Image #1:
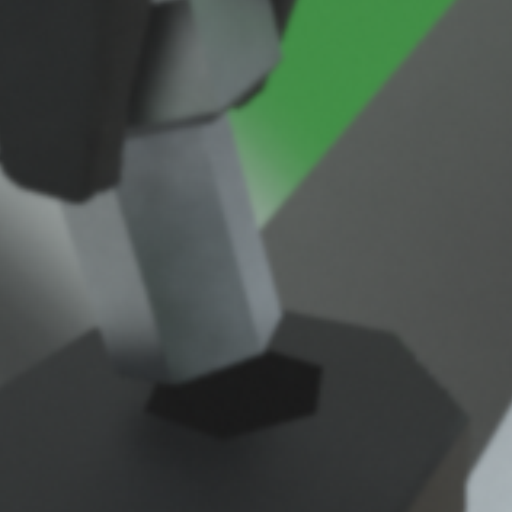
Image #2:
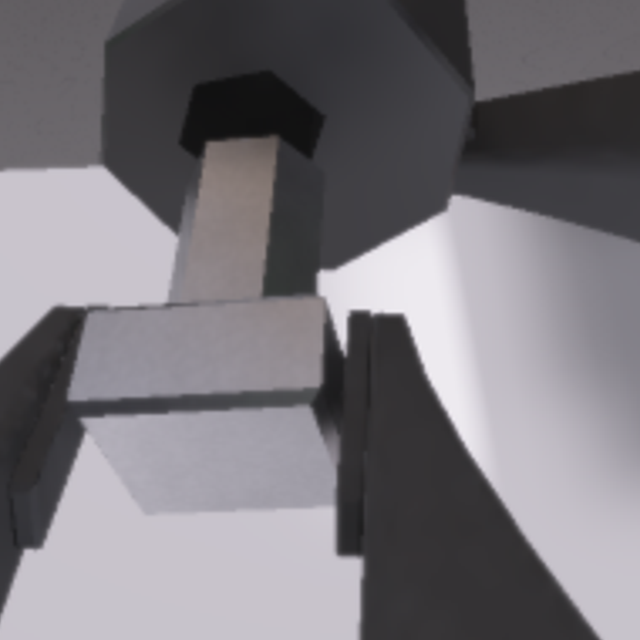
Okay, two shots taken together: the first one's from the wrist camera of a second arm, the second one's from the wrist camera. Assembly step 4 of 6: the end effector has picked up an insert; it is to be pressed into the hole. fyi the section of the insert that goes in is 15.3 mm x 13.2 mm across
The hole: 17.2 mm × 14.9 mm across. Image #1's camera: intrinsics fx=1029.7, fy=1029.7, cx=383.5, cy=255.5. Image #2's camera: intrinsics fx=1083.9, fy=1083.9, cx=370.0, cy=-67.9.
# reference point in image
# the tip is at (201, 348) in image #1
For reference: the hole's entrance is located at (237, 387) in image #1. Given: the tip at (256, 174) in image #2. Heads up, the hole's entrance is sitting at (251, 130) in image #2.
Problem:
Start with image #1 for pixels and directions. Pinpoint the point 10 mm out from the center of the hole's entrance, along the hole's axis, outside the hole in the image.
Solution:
(232, 285)
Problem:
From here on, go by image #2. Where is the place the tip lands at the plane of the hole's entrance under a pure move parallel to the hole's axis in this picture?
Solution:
(261, 150)
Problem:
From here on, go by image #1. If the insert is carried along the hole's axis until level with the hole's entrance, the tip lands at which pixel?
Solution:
(204, 388)
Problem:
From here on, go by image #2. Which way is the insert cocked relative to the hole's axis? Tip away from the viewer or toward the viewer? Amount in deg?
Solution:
toward, 13°
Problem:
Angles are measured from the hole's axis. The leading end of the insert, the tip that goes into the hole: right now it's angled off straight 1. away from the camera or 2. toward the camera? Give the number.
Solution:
2
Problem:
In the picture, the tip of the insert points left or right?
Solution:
left
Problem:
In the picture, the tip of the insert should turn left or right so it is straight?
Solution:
right
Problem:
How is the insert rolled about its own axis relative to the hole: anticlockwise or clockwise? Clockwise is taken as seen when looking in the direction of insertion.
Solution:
clockwise
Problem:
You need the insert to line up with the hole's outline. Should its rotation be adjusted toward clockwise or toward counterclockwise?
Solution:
It should be adjusted toward counterclockwise.
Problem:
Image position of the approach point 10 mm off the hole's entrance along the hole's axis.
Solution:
(239, 191)
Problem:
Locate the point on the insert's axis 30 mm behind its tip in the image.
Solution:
(222, 452)
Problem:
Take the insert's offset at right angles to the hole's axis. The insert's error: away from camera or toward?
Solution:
Away from the camera.
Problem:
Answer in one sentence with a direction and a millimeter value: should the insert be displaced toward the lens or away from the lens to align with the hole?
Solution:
It should be displaced 2.5 mm toward the lens.
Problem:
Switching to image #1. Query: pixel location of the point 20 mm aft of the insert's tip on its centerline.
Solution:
(137, 129)
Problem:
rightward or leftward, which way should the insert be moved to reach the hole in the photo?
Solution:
rightward
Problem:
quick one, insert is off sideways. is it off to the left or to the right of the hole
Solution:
to the left
